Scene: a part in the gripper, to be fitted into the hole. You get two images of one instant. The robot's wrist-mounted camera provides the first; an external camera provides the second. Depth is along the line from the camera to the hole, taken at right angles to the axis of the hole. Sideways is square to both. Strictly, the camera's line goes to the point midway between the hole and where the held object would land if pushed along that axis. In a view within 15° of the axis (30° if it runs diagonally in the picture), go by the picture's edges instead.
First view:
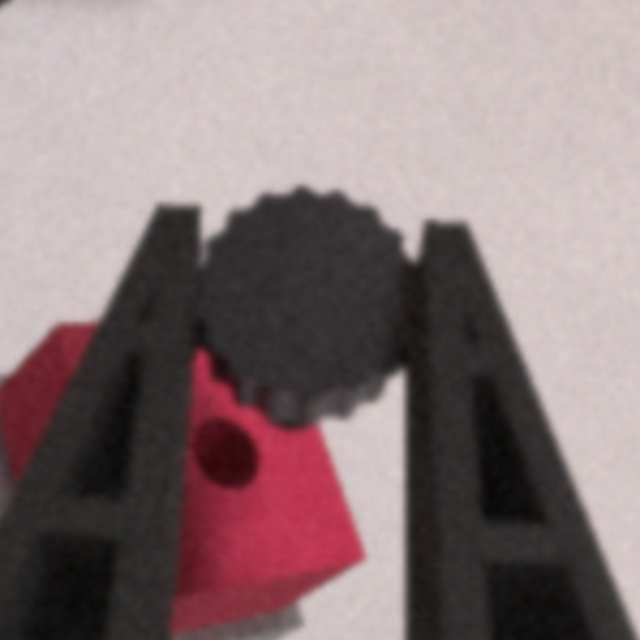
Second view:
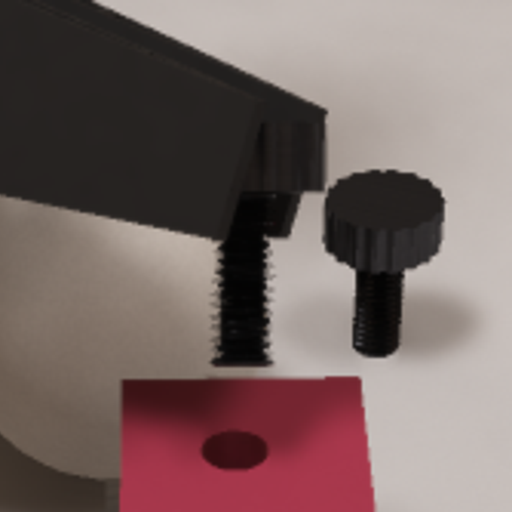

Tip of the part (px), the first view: [293, 395]
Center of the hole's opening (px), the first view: [226, 452]
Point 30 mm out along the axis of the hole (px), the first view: [390, 323]
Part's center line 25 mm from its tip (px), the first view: [306, 301]
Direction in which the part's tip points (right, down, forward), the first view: [-0.03, 0.40, 0.92]
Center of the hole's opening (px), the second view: [234, 450]
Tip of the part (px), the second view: [242, 365]
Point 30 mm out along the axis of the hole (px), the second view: [239, 236]
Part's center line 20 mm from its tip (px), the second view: [243, 192]
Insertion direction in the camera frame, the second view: [0.04, 0.74, 0.67]
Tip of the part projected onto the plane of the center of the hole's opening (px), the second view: [240, 453]
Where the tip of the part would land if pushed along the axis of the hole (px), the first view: [229, 446]

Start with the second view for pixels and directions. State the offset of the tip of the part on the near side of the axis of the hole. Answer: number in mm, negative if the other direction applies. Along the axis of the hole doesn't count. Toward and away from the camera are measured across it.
+0.6

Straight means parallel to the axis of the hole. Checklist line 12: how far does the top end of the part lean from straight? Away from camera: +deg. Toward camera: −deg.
31°

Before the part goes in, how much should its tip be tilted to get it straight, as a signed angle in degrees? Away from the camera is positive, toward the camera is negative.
+31°
